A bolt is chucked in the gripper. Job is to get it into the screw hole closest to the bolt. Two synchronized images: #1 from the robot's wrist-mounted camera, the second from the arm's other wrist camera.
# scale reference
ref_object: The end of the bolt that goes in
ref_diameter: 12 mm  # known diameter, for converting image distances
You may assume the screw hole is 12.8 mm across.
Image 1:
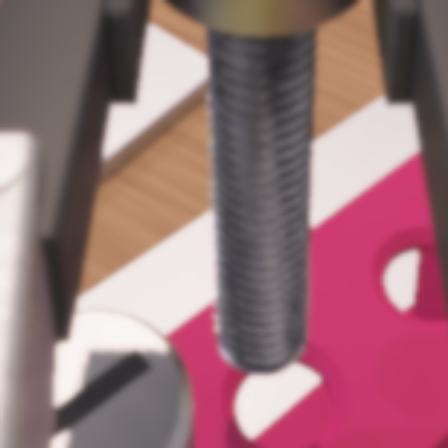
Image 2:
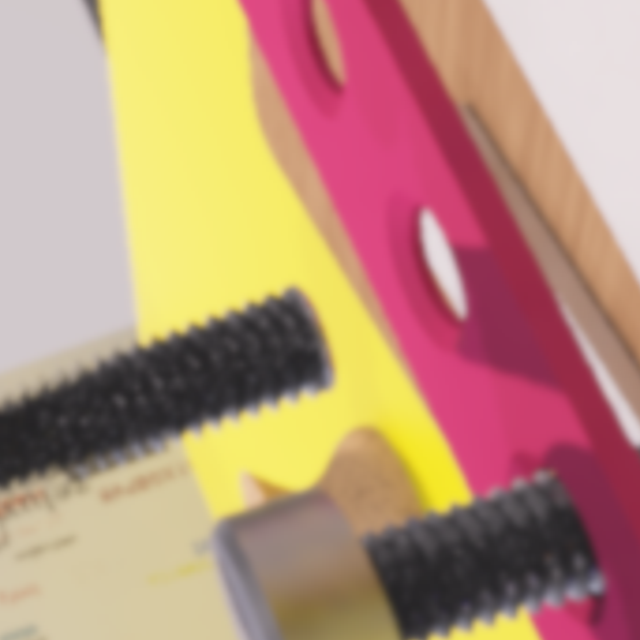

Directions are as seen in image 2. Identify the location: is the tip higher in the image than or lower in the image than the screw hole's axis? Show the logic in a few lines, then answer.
Tip at (314, 337), screw hole at (423, 271)
Gap along the axis ≈ 11.1 mm
Pushed straight in, it lands at (425, 297)
Its miss has a component of 25.1 px toward the bottom of the picture
Scale that way ≈ 10.25 px/mm
Offset = 25.1 / 10.25 = 2.4 mm
Final answer: Lower
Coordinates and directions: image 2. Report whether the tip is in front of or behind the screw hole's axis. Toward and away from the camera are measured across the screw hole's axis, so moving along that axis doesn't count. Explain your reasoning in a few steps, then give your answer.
Image 2: tip at (314, 337), screw hole at (423, 271)
Image 1: tip at (261, 334), screw hole at (284, 396)
Let g be the gap along the axis, d the offset away from image 2's camera, and s the offset downward in image 2
s ≈ 2.4 mm
In image 2 it looks 11.2 mm out along the axis: 0.95 g + 0.3 d = 11.2
In image 1 it looks 6.6 mm out along the axis: 0.52 g + 0.79 d - 0.33 s = 6.6
Solving: g = 11.2 mm, d = 2.0 mm
Final answer: Behind
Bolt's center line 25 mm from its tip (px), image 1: (261, 197)
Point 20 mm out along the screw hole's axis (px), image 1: (286, 296)
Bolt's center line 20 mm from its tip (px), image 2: (121, 405)
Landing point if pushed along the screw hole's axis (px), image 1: (261, 387)
